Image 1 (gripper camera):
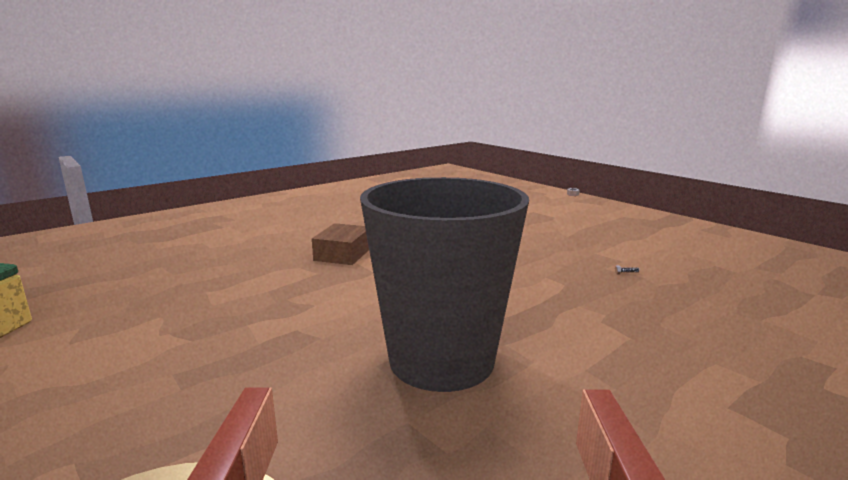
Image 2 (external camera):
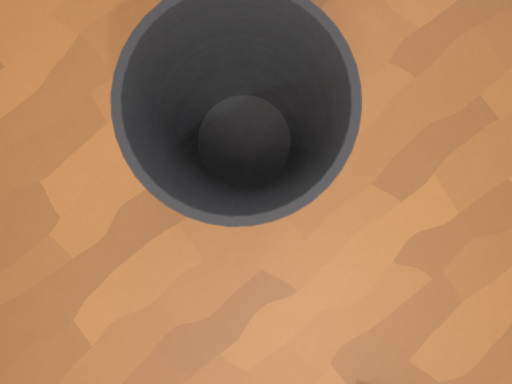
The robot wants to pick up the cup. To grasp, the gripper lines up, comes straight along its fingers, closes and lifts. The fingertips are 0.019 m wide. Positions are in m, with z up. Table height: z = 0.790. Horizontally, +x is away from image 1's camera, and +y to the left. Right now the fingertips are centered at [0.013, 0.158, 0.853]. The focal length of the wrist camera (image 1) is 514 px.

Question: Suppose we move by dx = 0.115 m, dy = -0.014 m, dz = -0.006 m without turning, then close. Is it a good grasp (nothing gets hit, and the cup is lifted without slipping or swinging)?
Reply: Yes

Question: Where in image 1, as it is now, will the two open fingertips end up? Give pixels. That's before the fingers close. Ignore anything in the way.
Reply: [366, 274] and [540, 275]

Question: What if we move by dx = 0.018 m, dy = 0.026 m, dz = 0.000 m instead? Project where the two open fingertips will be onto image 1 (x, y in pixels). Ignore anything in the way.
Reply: [209, 377] and [480, 379]

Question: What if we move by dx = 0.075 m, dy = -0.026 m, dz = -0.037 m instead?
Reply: [386, 375] and [581, 376]
